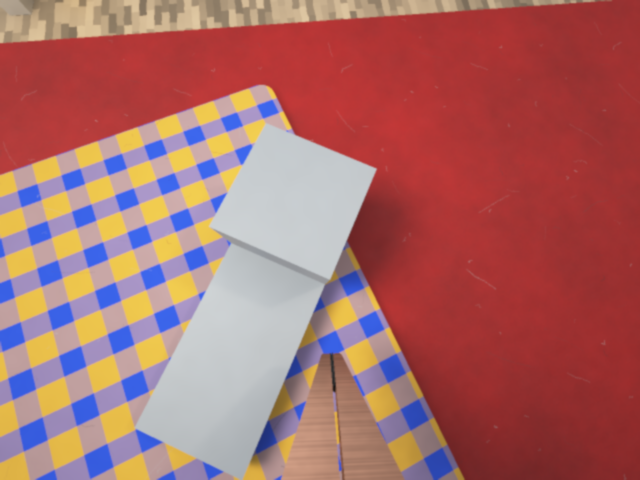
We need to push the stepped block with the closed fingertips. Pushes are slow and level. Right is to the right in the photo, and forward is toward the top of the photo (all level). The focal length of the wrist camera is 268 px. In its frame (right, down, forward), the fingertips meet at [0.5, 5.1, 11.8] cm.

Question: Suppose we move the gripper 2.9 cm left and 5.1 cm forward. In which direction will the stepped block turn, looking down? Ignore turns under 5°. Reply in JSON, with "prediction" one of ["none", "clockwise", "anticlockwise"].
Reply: {"prediction": "none"}

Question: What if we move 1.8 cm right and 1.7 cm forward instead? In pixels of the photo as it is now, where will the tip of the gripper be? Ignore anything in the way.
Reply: [369, 315]

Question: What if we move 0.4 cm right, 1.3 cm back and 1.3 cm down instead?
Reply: [337, 378]
